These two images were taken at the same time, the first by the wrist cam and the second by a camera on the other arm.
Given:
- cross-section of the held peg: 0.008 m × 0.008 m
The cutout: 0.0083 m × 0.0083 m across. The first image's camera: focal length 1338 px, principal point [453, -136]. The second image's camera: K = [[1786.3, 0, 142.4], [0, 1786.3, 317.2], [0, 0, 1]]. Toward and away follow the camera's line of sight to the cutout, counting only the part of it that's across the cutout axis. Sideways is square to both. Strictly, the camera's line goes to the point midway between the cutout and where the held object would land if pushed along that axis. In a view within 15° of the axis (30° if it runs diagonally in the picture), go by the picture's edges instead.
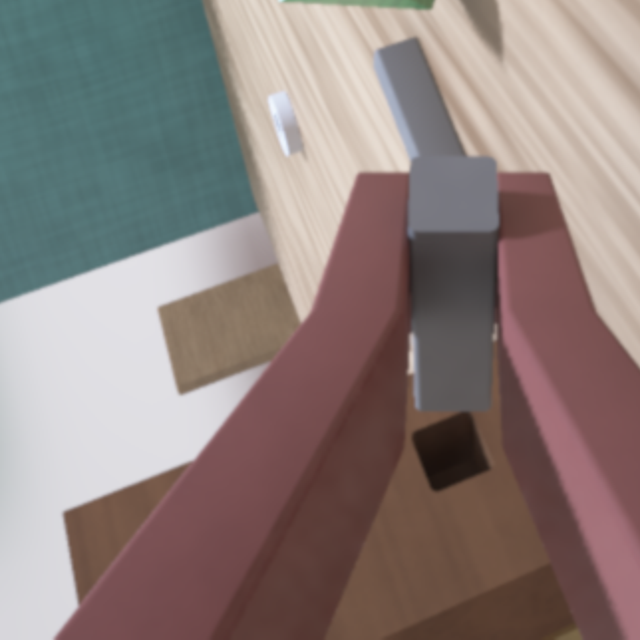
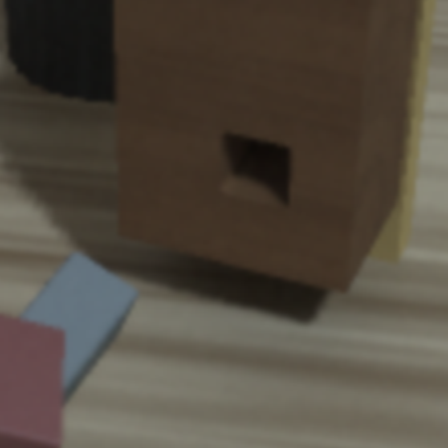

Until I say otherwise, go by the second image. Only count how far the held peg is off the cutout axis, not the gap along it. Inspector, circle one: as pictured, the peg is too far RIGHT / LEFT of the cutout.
Left
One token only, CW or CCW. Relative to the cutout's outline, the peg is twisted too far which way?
CW
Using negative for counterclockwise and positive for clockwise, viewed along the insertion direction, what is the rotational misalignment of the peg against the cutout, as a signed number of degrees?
+22°
